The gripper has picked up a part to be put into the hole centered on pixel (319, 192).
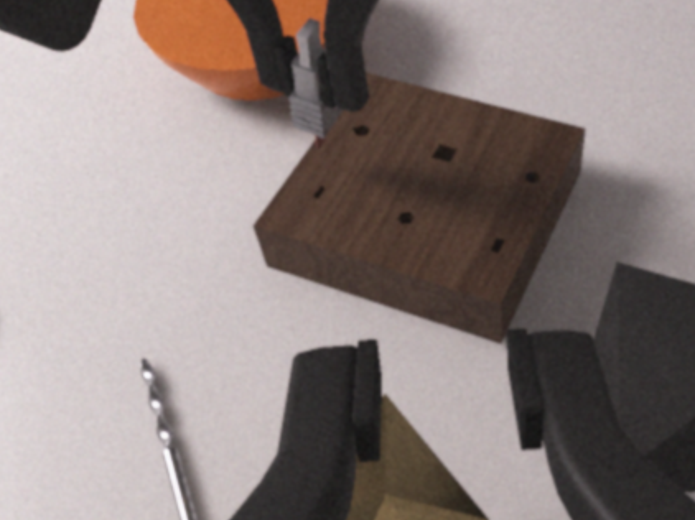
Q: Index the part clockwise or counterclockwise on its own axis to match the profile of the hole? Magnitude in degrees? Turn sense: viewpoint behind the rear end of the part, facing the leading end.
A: Unclear from this view: somewhere between 29° clockwise and 7° counterclockwise. A closer look or another angle would help.
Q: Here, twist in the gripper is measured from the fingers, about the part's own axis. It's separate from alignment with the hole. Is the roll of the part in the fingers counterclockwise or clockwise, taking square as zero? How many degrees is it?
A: Hard to tell from this view: probably between 23° clockwise and 13° counterclockwise. A closer look or another angle would help.
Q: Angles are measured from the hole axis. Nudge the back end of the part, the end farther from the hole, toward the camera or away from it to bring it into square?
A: Away from it
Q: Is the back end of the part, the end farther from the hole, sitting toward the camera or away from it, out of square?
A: Toward the camera
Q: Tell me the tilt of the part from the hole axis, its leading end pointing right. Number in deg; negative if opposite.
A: -4
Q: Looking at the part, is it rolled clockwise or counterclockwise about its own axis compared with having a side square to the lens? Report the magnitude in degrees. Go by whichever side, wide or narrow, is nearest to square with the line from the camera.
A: Unclear from this view: probably between 44° clockwise and 8° clockwise. A closer look or another angle would help.
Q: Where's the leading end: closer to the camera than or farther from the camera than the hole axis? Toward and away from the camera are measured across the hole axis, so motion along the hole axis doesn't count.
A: Farther
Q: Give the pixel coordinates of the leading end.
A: (321, 144)
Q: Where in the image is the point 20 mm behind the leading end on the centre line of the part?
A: (315, 91)
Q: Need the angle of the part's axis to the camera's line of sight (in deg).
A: 42
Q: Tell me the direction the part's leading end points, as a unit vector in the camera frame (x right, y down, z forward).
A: [-0.05, 0.52, 0.85]
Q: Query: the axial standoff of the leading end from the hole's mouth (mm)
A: 8.5
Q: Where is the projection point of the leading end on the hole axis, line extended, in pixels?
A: (314, 170)
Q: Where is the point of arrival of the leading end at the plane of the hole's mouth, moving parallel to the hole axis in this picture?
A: (325, 166)
